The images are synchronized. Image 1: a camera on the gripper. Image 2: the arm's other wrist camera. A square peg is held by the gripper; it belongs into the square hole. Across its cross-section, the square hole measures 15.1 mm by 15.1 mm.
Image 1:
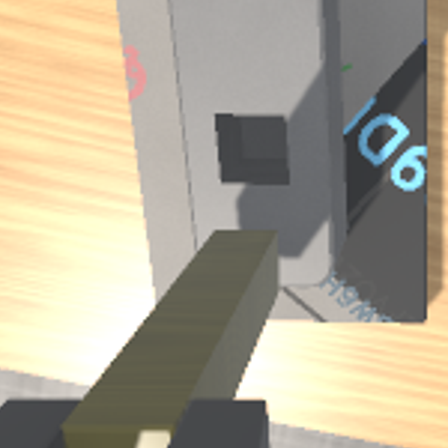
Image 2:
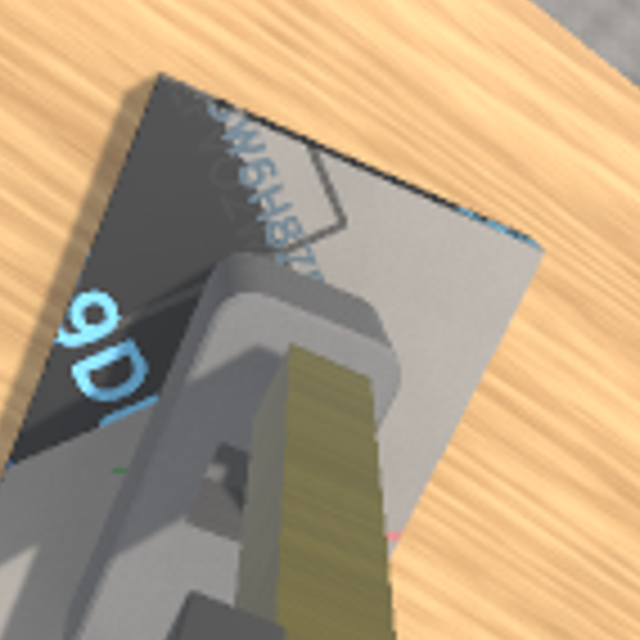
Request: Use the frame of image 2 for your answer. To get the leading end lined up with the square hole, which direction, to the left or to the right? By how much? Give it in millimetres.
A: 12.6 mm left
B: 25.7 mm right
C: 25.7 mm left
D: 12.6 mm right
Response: A
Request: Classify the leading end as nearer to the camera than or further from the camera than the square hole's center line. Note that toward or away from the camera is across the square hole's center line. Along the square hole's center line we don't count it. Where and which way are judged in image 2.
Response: nearer
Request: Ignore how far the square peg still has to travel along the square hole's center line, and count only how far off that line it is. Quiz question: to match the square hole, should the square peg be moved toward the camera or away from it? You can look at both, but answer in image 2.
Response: Away from it
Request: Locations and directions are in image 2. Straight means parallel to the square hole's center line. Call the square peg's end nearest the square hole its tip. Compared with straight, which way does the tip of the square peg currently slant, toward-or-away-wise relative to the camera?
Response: Toward the camera
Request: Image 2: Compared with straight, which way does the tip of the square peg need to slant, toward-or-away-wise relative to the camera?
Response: Away from the camera
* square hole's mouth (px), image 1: [252, 150]
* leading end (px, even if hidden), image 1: [248, 259]
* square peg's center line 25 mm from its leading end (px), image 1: [227, 295]
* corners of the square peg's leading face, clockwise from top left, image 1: [217, 231], [275, 232], [278, 286], [221, 286]
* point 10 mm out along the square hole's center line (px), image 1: [242, 161]
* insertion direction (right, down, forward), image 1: [0.02, -0.42, 0.91]
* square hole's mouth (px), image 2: [246, 499]
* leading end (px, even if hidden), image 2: [312, 397]
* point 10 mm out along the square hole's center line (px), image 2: [248, 525]
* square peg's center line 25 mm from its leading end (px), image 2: [311, 465]
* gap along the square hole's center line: 7.6 mm
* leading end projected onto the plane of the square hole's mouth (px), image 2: [308, 380]
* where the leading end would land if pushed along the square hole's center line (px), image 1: [255, 247]
